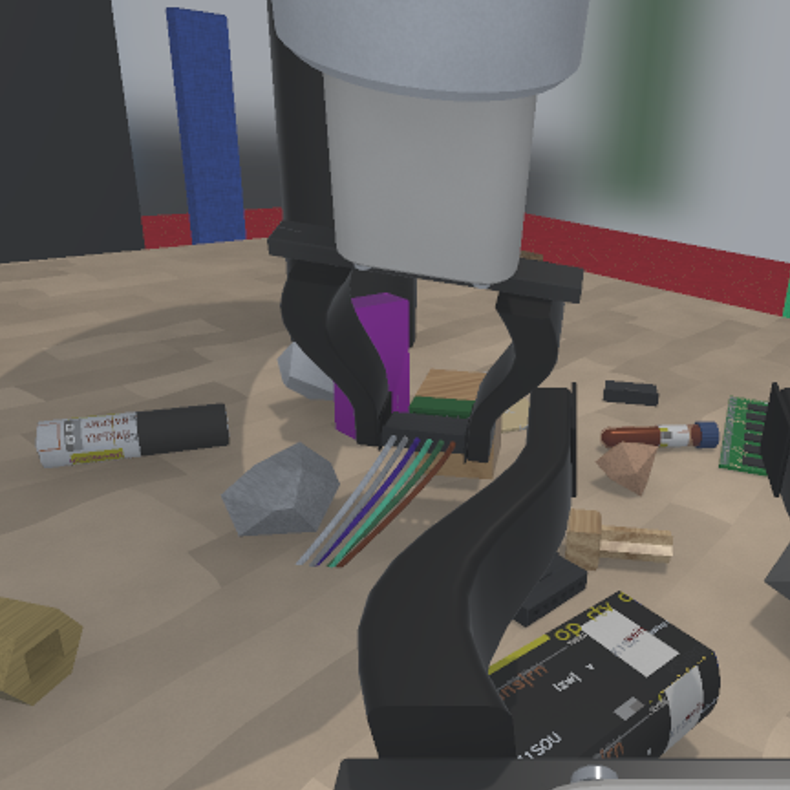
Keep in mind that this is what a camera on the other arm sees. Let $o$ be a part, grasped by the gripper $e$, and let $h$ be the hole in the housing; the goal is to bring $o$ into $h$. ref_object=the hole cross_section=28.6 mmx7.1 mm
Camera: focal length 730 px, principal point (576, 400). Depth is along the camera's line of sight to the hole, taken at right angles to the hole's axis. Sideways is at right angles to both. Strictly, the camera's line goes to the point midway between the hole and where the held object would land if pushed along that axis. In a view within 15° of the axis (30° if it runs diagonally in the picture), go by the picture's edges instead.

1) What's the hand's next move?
Shift the part 6 mm right and 1 mm away from the camera. Then guide it straight in.
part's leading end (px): (431, 423)
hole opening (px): (449, 423)
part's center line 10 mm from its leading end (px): (426, 434)
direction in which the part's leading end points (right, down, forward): [0.01, -0.37, 0.93]
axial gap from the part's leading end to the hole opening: 9 mm
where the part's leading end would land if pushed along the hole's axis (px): (436, 413)
